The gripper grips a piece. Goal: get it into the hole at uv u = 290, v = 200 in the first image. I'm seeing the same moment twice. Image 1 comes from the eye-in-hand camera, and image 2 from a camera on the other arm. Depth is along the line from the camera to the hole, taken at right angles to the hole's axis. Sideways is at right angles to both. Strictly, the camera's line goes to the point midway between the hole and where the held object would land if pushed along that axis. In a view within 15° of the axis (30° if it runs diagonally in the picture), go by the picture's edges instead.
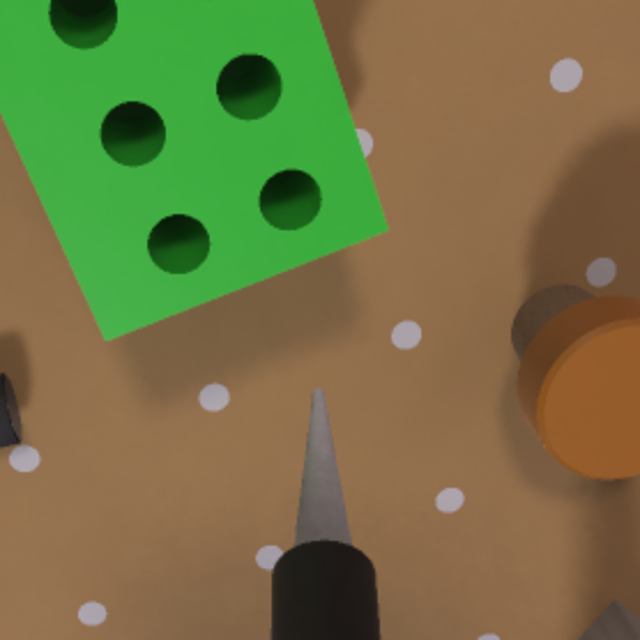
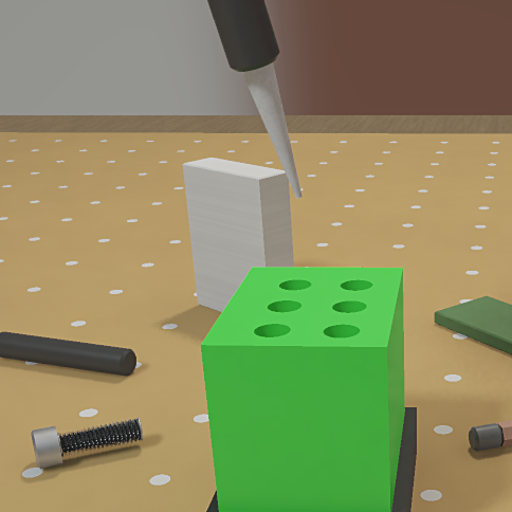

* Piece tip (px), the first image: (318, 392)
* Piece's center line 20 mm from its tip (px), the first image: (321, 508)
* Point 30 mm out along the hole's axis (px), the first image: (328, 270)
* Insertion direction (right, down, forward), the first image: [-0.10, -0.42, 0.90]
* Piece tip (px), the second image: (299, 196)
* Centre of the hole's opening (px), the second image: (341, 331)
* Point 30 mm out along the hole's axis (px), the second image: (336, 209)
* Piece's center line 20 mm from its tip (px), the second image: (270, 107)
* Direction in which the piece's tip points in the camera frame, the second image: [0.25, 0.81, 0.53]
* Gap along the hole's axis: 35.7 mm
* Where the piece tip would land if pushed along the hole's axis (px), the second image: (308, 349)
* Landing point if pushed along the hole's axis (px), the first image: (276, 289)

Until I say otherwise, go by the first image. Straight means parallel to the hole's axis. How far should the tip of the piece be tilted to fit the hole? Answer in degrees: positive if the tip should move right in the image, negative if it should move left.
-13°

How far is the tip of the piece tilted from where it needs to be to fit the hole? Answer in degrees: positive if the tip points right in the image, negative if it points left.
+13°

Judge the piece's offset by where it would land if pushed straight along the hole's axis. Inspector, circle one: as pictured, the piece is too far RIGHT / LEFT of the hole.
Left

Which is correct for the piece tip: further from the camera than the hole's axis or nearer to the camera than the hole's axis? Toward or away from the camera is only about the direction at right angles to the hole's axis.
Further

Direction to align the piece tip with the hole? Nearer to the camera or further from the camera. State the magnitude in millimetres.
11.4 mm nearer

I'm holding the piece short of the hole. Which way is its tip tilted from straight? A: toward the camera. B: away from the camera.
A

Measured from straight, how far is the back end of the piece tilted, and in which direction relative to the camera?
9°, away from the camera

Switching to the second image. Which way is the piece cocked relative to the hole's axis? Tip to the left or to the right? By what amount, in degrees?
14 degrees right

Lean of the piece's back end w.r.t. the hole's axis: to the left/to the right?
Left
